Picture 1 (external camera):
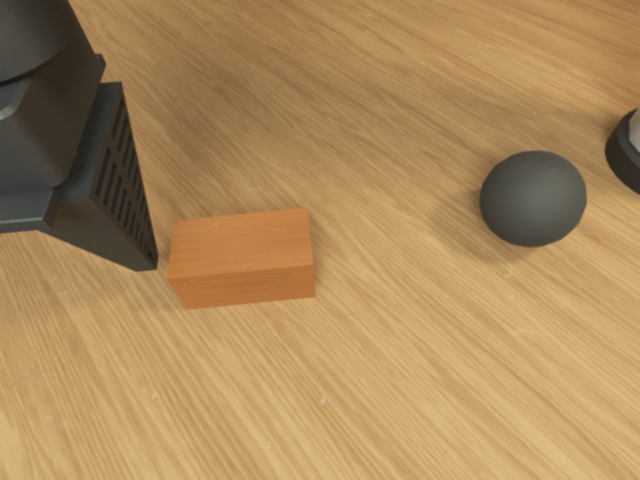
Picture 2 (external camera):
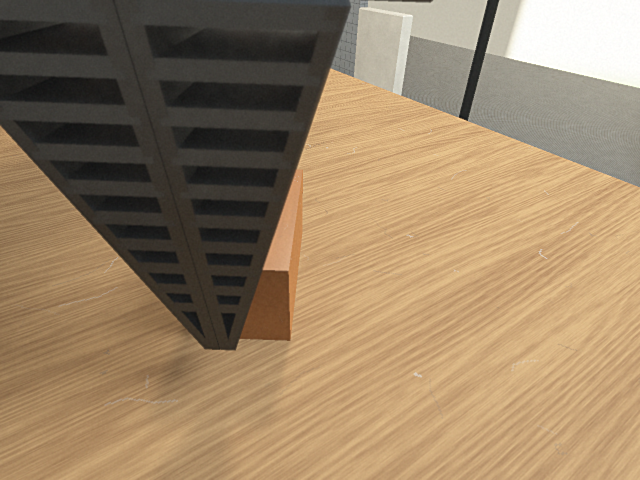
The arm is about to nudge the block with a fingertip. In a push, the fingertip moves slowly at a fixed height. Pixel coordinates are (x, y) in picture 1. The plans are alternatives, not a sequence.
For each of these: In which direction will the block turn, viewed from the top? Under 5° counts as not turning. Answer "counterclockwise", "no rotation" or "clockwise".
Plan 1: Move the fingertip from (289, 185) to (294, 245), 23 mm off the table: clockwise
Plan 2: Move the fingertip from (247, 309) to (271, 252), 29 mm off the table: counterclockwise
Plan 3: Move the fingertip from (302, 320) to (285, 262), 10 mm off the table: counterclockwise
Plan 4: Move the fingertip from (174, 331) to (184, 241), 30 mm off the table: clockwise
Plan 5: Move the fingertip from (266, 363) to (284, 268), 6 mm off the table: counterclockwise
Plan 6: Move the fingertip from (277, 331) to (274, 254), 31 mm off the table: counterclockwise
